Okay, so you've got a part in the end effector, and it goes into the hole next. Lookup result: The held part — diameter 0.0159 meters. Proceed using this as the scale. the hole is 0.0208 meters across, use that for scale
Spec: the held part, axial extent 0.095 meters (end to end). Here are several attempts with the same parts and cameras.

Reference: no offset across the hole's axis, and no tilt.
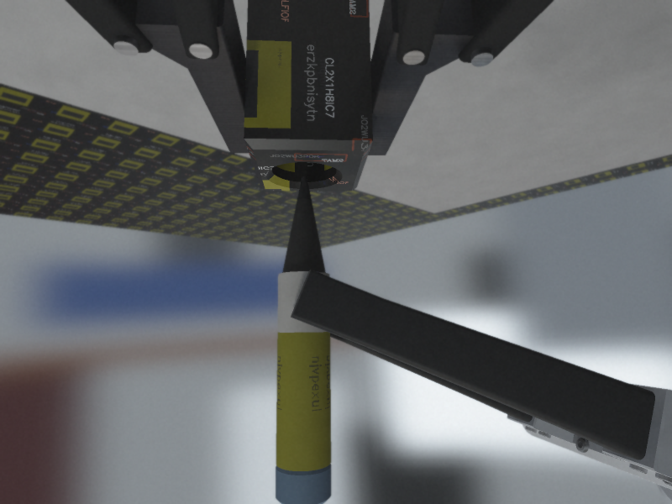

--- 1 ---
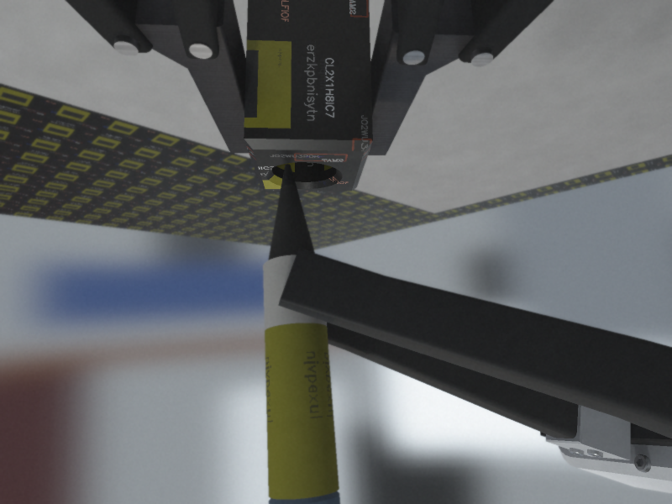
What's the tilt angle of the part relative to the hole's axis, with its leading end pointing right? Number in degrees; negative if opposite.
-3.2

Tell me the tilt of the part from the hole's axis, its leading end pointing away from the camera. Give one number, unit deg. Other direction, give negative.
+11.3

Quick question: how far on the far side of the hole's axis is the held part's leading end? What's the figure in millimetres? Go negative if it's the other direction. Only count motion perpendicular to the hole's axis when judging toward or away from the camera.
-10.2

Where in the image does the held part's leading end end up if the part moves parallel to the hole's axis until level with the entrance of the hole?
(287, 164)

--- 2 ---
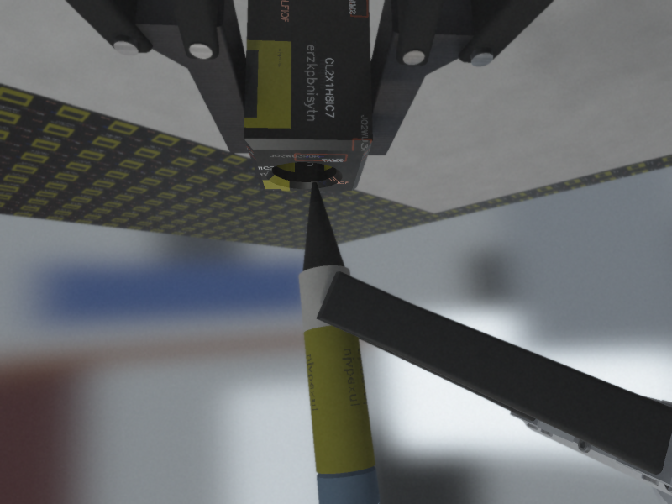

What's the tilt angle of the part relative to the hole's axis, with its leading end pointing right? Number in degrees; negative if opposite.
-5.4

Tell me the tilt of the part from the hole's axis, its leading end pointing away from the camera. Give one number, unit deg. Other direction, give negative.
+9.8

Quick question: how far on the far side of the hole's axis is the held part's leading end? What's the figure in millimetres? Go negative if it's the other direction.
+4.5

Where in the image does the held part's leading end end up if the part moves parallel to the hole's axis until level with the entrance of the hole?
(314, 181)

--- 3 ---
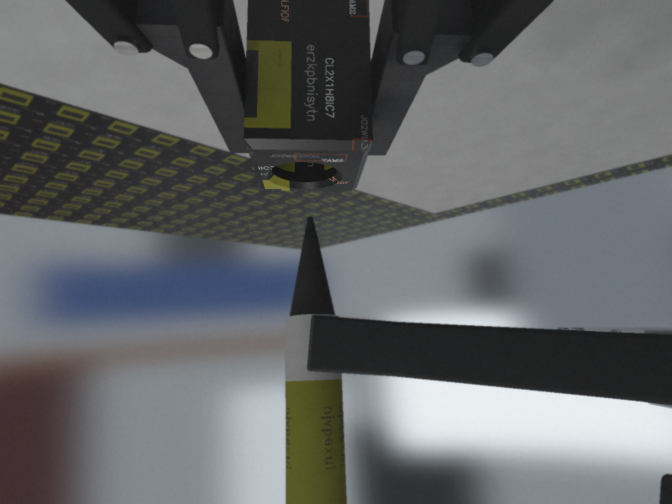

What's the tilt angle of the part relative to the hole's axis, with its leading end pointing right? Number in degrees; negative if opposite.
-1.1

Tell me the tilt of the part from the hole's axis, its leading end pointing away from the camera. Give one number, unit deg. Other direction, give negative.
+6.6

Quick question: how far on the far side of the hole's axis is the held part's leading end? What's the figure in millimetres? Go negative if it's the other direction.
-1.4

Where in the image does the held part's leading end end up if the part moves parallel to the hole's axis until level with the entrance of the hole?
(310, 175)

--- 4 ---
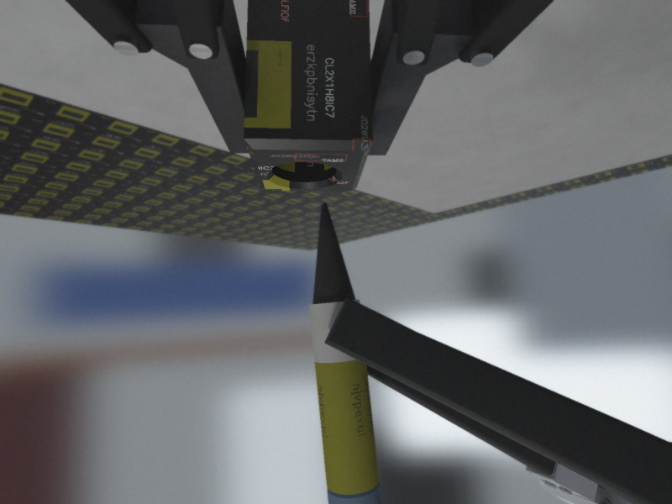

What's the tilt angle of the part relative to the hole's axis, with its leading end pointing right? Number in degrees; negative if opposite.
-5.6

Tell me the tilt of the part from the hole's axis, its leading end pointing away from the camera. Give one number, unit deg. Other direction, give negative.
-3.7

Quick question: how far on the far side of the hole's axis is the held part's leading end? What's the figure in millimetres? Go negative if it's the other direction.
+1.0

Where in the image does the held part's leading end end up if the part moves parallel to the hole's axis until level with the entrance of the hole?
(323, 178)

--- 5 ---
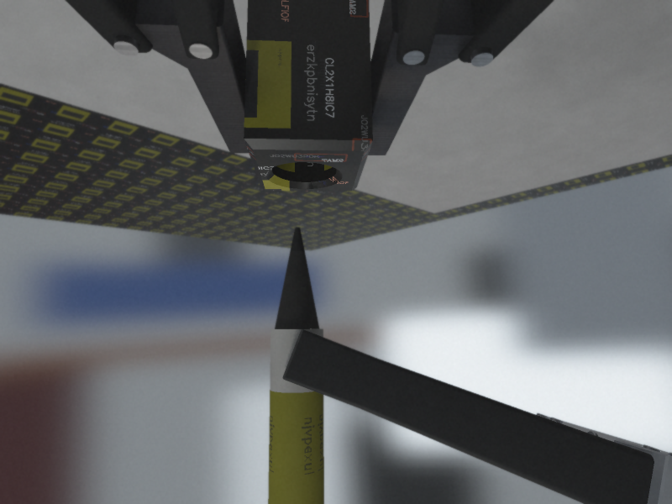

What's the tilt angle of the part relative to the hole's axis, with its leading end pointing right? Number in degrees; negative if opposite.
0.0

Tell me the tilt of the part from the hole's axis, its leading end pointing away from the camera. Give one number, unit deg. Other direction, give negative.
0.0

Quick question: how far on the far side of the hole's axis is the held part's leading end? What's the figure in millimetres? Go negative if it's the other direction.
+0.9

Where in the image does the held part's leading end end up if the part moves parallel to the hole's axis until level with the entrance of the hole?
(297, 177)
